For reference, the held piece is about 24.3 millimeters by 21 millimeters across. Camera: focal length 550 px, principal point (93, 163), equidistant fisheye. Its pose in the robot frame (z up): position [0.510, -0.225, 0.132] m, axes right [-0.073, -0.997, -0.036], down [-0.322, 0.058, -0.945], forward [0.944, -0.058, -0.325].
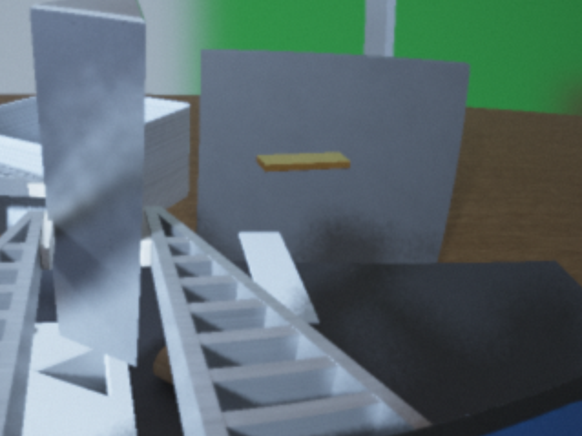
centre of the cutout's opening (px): (82, 368)
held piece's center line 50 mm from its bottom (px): (106, 194)
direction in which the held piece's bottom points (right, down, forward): [0.03, 0.84, 0.54]
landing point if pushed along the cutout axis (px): (109, 371)

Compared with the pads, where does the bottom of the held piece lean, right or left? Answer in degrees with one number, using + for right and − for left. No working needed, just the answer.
0

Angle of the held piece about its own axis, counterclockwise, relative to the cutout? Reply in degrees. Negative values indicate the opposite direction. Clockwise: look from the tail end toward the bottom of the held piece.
-1

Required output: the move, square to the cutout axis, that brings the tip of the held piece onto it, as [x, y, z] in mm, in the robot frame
[2.5, 7.8, 0.0]

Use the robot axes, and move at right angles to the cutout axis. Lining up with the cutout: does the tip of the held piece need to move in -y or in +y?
+y

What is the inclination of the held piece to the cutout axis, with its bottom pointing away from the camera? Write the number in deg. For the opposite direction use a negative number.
13

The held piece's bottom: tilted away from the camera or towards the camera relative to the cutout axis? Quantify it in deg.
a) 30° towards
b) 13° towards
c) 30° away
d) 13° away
d

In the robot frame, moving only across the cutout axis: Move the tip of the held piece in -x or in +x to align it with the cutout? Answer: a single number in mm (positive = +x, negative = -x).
2.5

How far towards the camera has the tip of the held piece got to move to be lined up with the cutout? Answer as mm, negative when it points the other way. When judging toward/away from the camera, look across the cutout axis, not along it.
-2.1

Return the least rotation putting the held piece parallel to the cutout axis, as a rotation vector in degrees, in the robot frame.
[1, 13, 0]
